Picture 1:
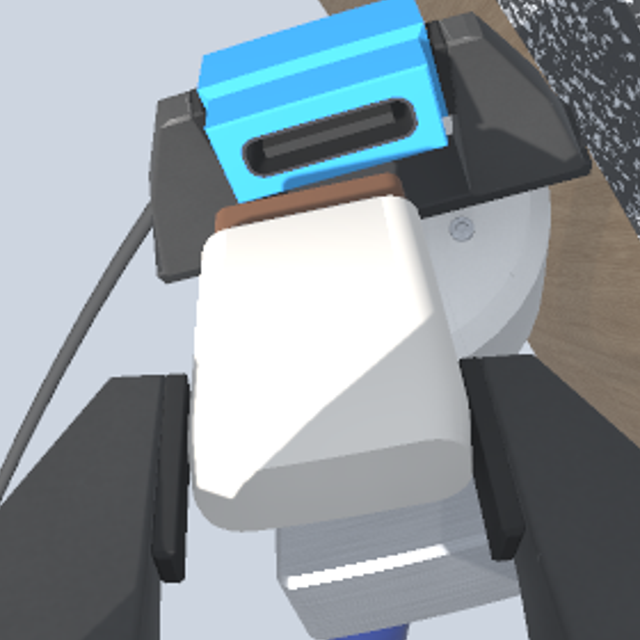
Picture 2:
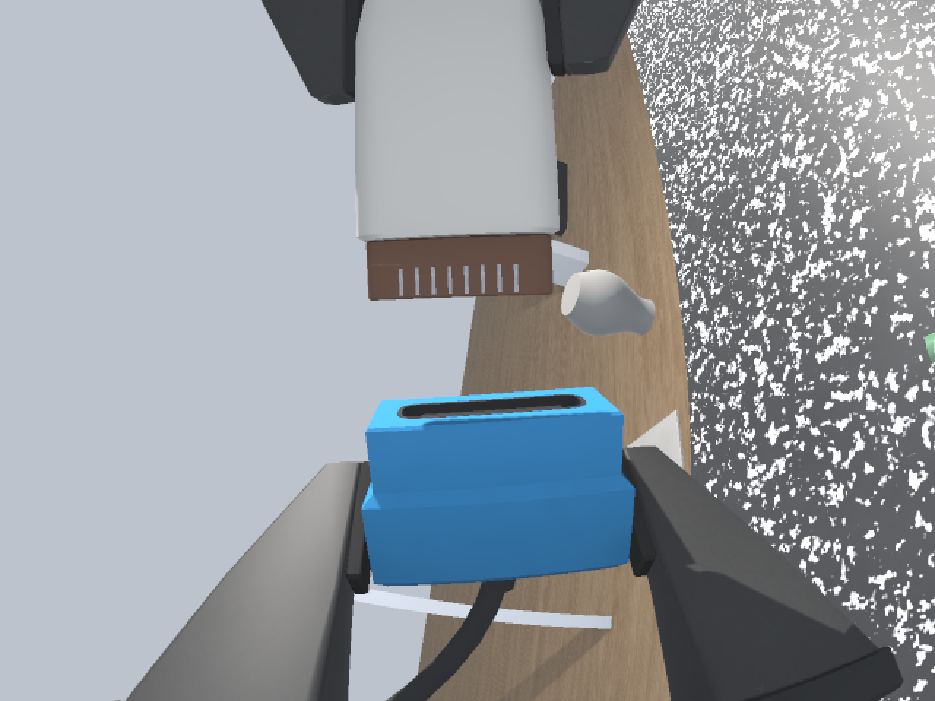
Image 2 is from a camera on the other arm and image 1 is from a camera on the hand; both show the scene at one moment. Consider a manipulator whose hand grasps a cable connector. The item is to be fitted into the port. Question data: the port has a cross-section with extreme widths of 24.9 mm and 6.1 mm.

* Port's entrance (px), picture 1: (328, 138)
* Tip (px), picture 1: (309, 206)
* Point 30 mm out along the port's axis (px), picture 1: (344, 279)
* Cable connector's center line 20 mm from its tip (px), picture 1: (318, 313)
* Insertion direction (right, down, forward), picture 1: [-0.03, -0.60, 0.80]
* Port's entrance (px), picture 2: (492, 406)
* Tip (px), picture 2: (460, 296)
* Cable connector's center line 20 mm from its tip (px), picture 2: (455, 149)
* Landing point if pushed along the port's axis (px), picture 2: (466, 407)
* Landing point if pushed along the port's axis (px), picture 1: (305, 143)

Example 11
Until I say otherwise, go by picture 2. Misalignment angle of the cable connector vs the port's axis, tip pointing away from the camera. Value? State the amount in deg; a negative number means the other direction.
-2

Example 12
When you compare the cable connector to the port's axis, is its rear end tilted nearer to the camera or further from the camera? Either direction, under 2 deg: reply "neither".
neither

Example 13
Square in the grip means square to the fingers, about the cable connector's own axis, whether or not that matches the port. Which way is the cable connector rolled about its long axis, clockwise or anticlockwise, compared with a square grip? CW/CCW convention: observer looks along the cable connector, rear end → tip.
Anticlockwise

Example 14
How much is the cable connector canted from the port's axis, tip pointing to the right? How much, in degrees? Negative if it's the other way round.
-1

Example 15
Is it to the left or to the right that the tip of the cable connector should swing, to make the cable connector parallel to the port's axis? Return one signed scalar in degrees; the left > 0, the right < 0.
-1

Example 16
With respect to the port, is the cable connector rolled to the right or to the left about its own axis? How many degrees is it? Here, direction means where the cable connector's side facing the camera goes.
5 deg left

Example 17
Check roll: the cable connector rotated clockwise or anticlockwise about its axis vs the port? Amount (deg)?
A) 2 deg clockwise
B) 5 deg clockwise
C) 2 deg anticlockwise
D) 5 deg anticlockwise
B
